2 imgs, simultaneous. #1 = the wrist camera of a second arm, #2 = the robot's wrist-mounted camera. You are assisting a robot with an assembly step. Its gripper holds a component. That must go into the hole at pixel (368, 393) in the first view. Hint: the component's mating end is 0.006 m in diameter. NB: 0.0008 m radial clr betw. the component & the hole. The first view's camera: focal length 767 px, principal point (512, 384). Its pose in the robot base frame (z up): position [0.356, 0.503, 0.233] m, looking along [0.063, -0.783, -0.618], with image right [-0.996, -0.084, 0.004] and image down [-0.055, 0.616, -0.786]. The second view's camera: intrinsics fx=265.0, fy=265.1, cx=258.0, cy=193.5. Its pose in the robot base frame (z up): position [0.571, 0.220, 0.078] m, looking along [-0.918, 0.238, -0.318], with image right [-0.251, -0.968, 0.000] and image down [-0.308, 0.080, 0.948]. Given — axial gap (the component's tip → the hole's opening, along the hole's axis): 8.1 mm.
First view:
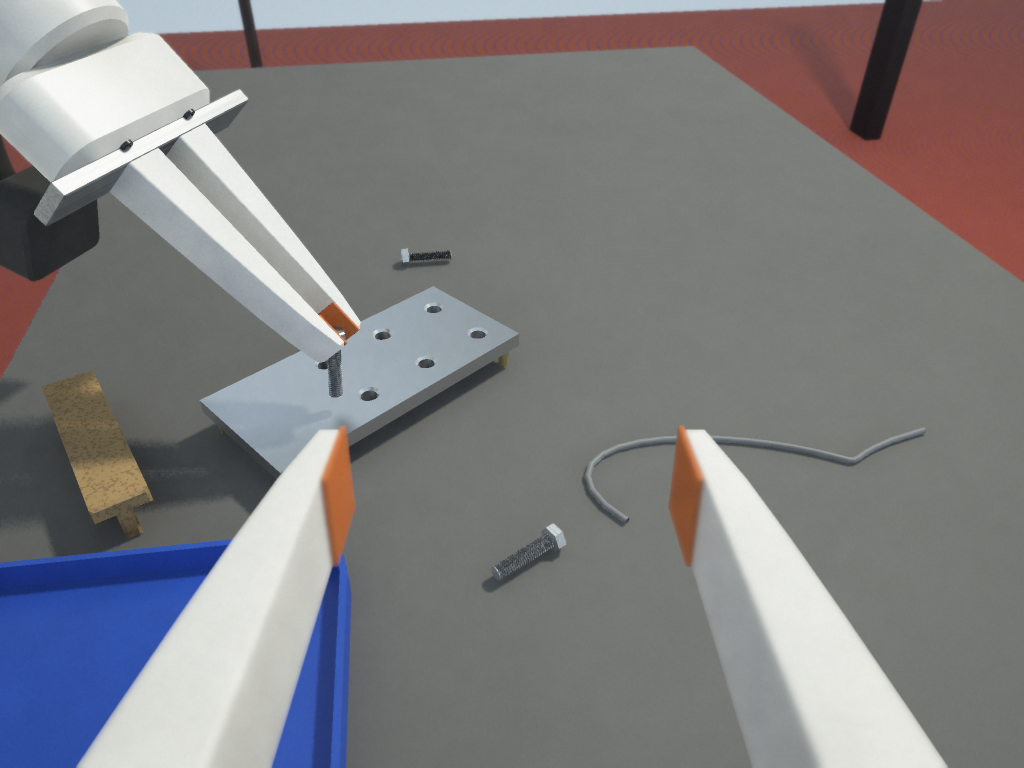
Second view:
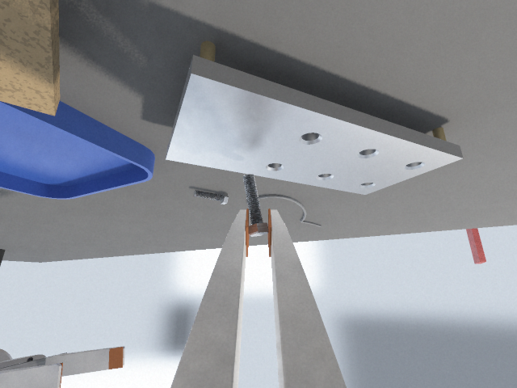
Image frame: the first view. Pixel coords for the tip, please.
(336, 394)
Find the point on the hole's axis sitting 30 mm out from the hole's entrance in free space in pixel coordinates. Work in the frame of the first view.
(360, 338)
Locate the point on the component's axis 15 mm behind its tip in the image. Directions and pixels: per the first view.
(334, 363)
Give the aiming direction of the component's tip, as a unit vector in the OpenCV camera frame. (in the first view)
[-0.06, 0.88, 0.47]
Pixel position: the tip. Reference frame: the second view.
(248, 175)
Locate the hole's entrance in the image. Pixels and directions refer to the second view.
(274, 167)
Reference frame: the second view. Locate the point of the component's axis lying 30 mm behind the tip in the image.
(259, 233)
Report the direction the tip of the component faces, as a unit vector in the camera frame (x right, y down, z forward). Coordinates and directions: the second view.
[-0.18, -0.93, 0.31]
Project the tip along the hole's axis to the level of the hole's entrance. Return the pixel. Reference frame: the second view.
(248, 161)
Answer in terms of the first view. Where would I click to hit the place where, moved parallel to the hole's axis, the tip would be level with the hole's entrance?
(338, 409)
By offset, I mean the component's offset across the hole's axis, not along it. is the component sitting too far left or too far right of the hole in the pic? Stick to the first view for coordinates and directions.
too far left
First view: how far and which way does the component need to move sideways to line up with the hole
13.8 mm right
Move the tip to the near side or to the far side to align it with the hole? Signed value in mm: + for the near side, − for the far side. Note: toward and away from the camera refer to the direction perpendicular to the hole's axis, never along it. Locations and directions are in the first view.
-7.5
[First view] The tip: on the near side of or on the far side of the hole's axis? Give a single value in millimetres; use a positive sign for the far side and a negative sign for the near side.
-7.5
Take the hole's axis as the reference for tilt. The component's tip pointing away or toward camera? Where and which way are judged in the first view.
toward
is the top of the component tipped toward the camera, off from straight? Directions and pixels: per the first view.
no
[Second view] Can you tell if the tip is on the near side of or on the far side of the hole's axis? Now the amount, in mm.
near side, 7.4 mm
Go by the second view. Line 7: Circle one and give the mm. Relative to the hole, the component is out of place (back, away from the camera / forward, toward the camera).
Forward, toward the camera, 7.4 mm
